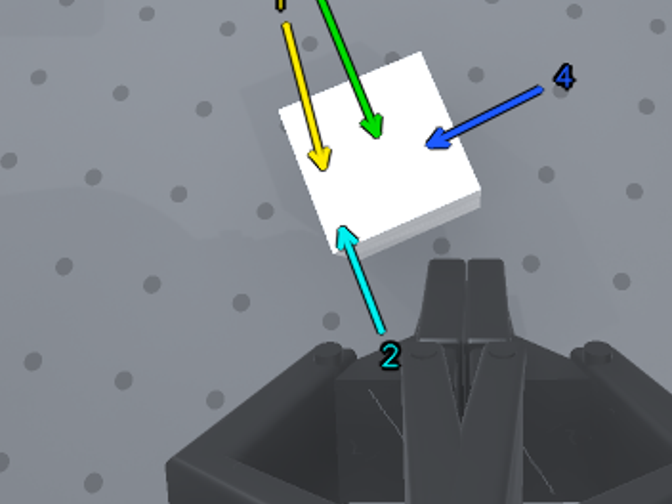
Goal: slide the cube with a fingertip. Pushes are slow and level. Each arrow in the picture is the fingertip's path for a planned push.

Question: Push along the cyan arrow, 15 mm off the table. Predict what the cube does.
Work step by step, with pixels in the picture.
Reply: The push goes from [381, 331] to [342, 229].
In the picture, it goes mostly up.
The center of mass is at [387, 162].
The push's line passes left of the center of mass.
Pushing up, left of the center of mass, turns it clockwise.
Answer: It slides, and turns clockwise by about 30° (seen from above).
